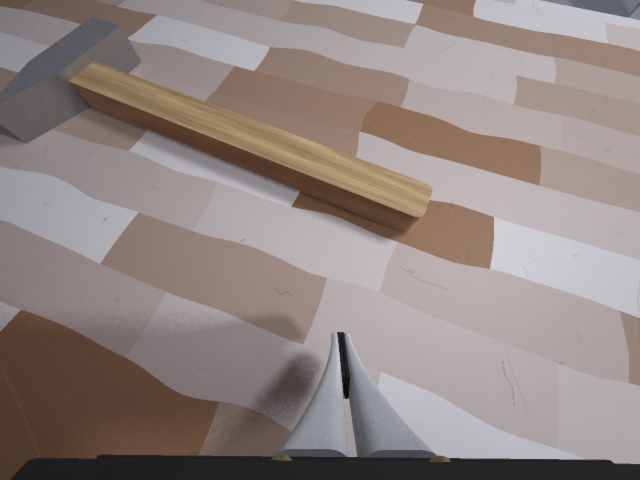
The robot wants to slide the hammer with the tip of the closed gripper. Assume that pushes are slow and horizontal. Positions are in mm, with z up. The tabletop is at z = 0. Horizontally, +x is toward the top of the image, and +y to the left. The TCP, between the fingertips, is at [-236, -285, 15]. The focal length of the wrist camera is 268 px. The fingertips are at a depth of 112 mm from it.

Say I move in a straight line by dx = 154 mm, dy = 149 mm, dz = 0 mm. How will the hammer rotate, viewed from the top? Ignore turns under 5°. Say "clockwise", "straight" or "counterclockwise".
counterclockwise

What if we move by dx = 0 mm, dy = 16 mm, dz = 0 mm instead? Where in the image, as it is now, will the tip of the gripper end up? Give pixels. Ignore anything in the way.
[302, 341]

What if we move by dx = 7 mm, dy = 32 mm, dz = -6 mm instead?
[268, 325]

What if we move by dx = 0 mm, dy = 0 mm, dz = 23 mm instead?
[345, 338]

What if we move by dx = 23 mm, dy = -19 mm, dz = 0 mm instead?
[380, 288]
